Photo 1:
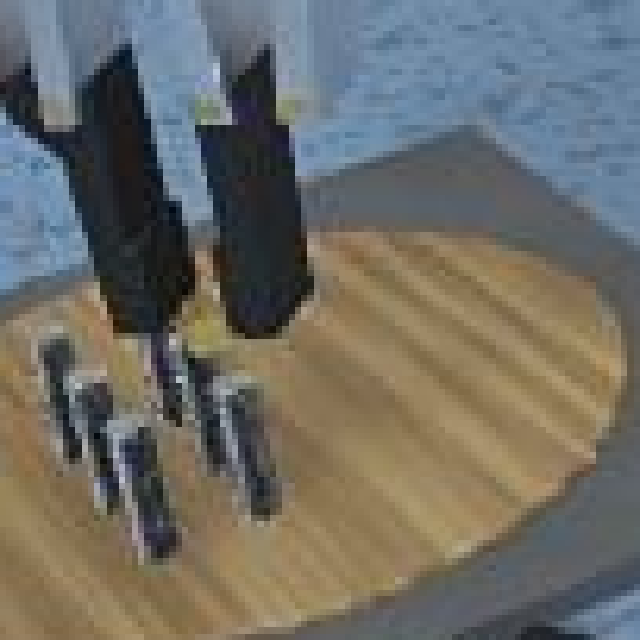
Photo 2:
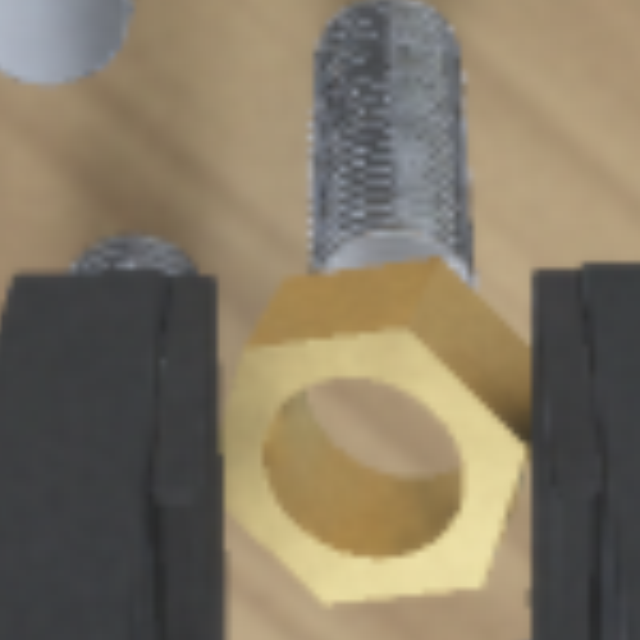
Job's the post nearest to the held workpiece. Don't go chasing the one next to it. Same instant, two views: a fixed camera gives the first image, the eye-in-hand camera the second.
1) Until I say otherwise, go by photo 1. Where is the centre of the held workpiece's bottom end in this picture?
(225, 336)
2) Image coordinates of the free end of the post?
(232, 382)
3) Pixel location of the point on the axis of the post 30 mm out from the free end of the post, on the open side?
(198, 230)
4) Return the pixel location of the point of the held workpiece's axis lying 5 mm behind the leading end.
(213, 312)
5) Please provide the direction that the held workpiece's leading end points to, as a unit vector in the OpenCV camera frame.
[0.37, 0.88, 0.29]
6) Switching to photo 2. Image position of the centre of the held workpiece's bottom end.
(401, 390)
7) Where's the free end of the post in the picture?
(393, 304)
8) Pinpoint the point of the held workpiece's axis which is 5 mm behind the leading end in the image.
(373, 447)
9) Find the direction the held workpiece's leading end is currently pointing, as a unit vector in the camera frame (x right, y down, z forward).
[0.22, -0.39, 0.89]
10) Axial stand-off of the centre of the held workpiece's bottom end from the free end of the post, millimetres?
9 mm
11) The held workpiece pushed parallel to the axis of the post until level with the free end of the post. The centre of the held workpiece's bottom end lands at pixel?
(399, 292)
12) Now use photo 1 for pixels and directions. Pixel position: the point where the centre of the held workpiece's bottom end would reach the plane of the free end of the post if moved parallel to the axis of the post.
(235, 380)
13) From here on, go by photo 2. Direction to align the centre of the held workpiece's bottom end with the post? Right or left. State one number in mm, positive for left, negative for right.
0
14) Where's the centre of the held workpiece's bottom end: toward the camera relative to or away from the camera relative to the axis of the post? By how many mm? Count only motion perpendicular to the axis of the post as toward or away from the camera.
toward, 1 mm
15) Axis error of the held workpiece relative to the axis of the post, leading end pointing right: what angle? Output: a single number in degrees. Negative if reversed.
15
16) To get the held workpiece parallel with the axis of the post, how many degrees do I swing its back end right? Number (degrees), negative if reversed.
15
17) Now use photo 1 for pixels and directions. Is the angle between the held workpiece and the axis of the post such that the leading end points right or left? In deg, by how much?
right, 12 degrees
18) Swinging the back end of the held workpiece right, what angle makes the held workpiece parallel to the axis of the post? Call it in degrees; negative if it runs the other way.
12
